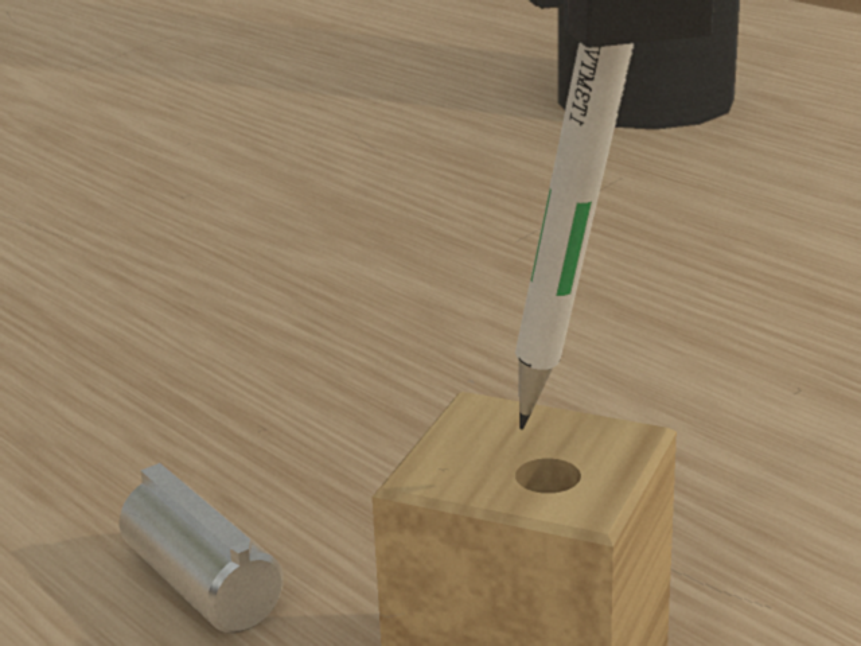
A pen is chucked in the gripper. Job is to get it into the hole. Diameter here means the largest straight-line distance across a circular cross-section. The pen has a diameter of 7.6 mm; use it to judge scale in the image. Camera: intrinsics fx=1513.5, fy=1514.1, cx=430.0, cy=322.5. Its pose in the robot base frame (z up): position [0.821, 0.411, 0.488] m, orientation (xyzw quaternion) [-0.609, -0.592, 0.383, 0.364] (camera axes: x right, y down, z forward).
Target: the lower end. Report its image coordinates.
[521, 428]
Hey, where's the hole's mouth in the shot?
[548, 475]
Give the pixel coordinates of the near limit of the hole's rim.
[548, 493]
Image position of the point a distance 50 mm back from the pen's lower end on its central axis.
[574, 188]
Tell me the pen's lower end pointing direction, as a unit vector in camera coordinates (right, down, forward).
[-0.13, 0.78, 0.61]
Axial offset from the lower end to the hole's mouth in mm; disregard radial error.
10.7 mm
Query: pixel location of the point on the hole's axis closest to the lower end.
[547, 423]
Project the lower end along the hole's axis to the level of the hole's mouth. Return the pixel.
[522, 480]
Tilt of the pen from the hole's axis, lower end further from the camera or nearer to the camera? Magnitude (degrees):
Further, 11.4°
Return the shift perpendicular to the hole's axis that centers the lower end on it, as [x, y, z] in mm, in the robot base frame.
[-1.4, 4.7, 0.0]
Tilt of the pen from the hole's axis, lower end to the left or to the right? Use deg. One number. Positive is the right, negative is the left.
-9.9
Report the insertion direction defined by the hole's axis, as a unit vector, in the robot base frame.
[0.00, 0.00, -1.00]
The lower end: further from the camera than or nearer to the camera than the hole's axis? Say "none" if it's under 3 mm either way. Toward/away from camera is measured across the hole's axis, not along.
none
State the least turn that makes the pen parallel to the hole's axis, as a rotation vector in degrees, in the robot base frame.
[9, -12, 0]
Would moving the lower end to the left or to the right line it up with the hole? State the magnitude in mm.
Right, 4.6 mm
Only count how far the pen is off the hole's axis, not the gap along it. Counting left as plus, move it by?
-4.6 mm
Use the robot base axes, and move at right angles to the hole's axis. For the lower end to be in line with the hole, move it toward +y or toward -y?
+y
